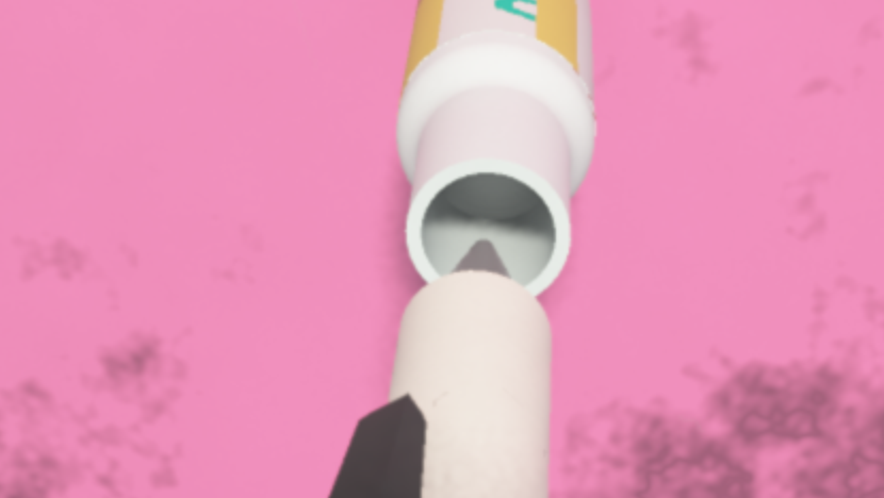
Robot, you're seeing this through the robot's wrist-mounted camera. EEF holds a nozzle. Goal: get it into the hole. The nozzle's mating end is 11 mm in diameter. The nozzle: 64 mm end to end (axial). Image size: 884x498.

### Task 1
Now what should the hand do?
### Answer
It's lined up and straight, so slide it straight in.
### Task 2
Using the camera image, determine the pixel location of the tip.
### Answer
(483, 249)
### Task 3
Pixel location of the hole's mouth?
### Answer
(488, 235)
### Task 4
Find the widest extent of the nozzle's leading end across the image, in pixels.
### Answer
22 px
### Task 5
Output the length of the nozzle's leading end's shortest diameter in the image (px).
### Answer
20 px
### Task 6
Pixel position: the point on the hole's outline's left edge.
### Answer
(420, 229)
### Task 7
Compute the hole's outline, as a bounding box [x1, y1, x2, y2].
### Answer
[421, 172, 555, 295]
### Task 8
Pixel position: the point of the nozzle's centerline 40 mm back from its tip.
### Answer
(464, 460)
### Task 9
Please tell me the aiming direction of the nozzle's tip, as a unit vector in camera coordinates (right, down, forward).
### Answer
[0.01, -0.57, 0.82]
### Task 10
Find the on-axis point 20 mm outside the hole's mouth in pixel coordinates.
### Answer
(481, 330)
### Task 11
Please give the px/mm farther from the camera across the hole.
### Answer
9.1
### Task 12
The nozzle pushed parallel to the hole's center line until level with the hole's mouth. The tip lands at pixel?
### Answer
(484, 240)
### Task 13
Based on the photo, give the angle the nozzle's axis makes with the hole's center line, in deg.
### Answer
1°
